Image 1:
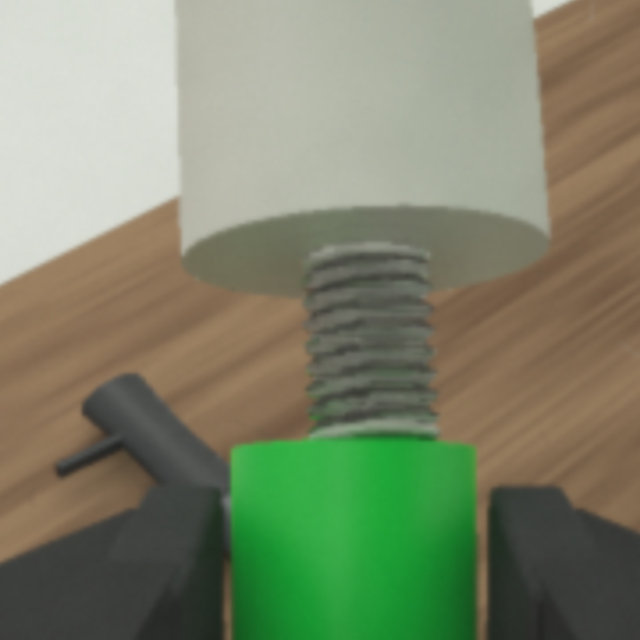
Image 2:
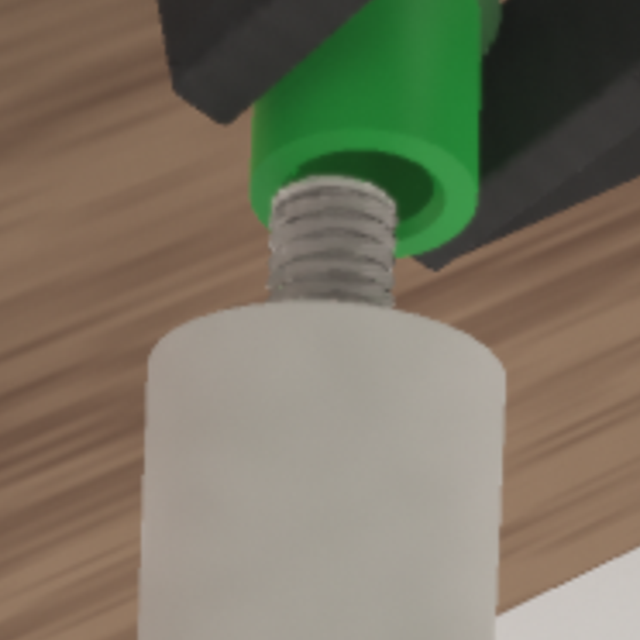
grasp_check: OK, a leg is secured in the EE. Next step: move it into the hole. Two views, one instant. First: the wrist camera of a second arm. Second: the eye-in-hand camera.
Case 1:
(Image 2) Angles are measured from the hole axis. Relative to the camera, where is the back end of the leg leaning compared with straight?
Away from the camera

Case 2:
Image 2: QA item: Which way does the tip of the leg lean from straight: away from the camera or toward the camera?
The tip leans 4° toward the camera.

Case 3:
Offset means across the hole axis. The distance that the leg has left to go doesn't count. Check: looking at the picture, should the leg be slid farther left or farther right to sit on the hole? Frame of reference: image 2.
Farther right

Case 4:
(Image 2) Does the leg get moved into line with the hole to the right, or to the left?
right

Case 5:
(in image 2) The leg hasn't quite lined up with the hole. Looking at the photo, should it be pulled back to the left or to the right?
It should be pulled back to the right.
